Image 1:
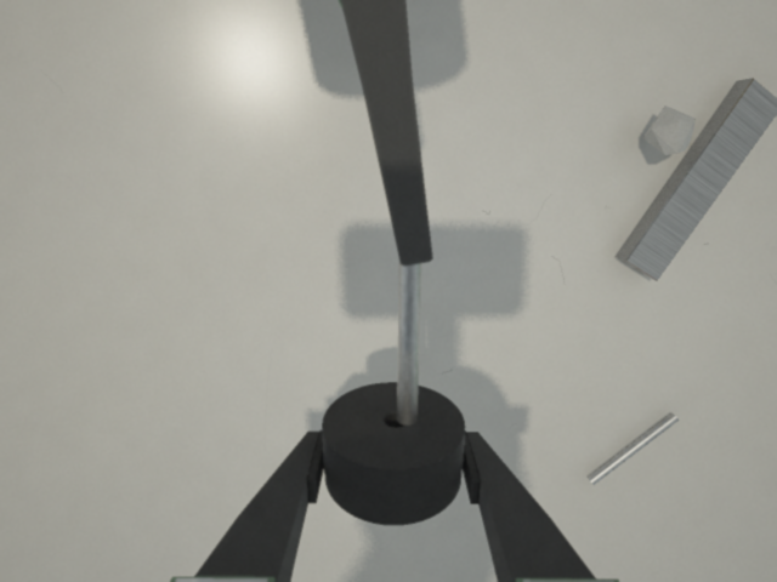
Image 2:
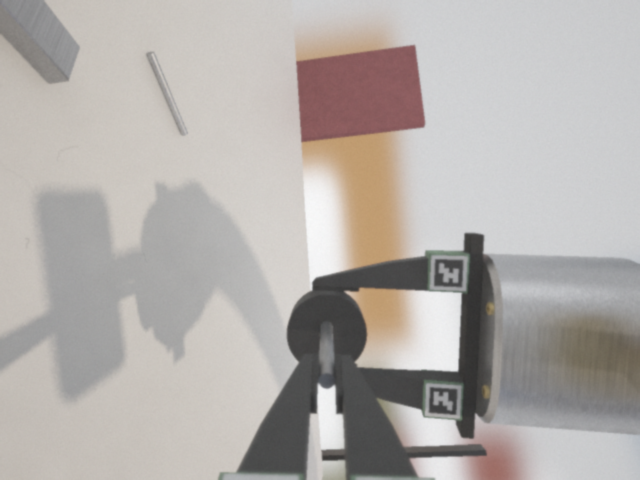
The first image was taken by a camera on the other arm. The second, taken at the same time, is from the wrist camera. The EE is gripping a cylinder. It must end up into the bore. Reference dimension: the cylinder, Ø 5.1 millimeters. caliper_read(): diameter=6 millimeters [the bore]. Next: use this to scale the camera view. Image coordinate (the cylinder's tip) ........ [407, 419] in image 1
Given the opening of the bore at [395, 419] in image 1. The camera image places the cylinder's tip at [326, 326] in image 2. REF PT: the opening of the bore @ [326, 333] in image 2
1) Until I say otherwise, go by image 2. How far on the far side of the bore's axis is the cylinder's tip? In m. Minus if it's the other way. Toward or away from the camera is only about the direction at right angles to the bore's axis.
-0.003
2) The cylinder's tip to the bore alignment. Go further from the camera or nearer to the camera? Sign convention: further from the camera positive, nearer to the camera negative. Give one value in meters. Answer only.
0.003
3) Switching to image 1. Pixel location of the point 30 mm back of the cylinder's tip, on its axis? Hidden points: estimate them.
[409, 309]
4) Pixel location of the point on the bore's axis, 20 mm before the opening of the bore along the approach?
[396, 348]
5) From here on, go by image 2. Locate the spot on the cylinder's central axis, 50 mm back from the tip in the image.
[326, 374]
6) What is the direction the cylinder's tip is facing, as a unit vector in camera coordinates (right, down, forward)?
[0.01, -0.08, 1.00]
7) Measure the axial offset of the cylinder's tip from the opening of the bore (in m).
0.000 m
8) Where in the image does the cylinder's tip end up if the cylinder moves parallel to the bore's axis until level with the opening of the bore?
[326, 326]
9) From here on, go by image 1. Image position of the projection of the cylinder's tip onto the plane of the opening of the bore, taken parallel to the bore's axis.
[407, 419]
